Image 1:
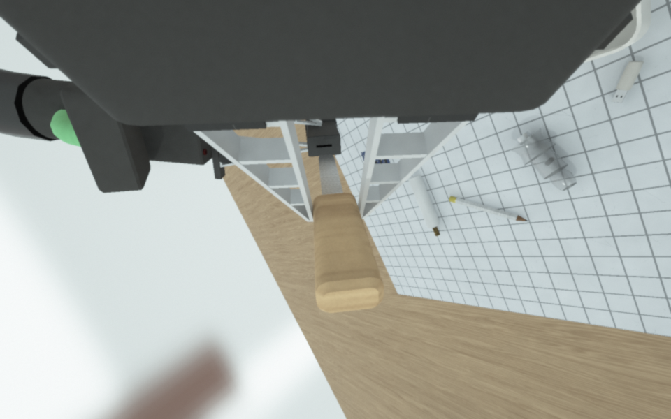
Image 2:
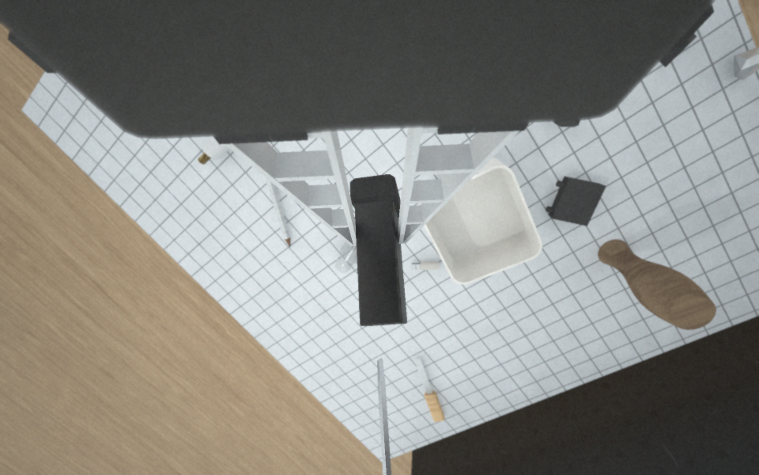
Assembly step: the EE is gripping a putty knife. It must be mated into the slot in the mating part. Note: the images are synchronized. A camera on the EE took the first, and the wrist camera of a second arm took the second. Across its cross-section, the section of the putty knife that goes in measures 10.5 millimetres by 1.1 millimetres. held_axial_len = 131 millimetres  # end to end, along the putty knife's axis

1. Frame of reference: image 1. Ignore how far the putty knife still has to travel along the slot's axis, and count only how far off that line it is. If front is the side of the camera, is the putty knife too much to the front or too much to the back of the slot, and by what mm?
Too much to the back, 3.0 mm.
